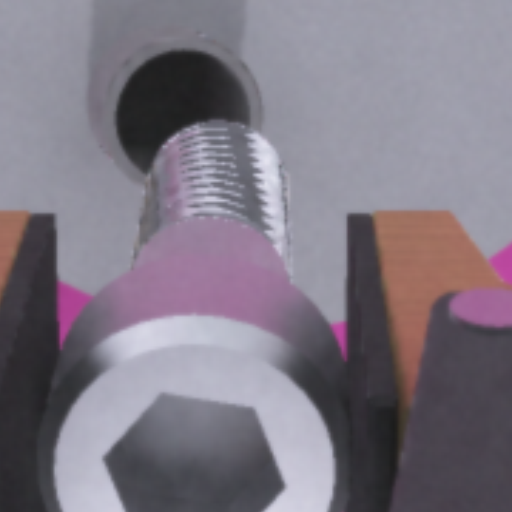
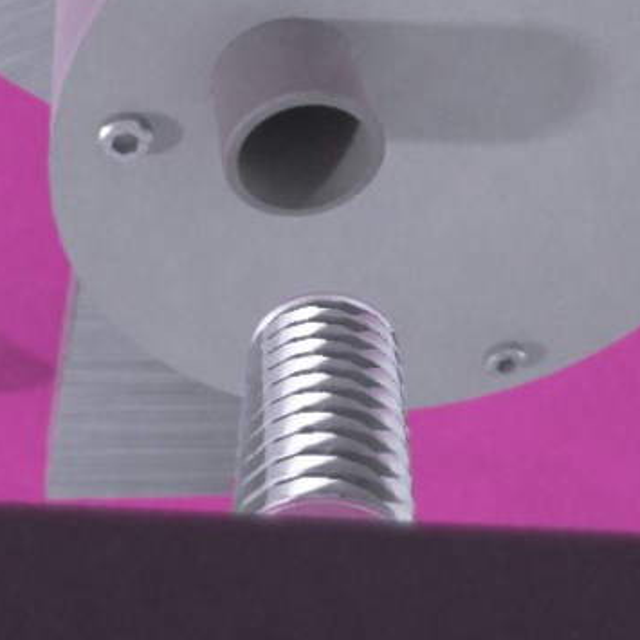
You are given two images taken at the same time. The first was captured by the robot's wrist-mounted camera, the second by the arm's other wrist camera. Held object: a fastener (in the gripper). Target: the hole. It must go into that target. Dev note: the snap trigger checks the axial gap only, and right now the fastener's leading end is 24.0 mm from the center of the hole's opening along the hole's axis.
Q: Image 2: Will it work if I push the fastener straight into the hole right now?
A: Not yet. Swing the fastener's rear end 8° right and 15° farther from the camera, pivoting on its leading end. Move the fastener 2.0 mm right and 1.6 mm farther from the camera. Then slide it straight in.
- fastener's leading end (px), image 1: (218, 185)
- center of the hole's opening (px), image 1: (183, 117)
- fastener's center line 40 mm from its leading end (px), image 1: (198, 426)
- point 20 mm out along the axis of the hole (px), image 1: (221, 149)
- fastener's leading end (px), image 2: (324, 351)
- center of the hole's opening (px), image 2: (305, 158)
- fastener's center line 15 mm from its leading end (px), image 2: (323, 498)
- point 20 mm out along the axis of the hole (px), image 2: (343, 319)
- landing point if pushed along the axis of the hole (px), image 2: (281, 151)
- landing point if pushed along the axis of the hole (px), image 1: (172, 142)
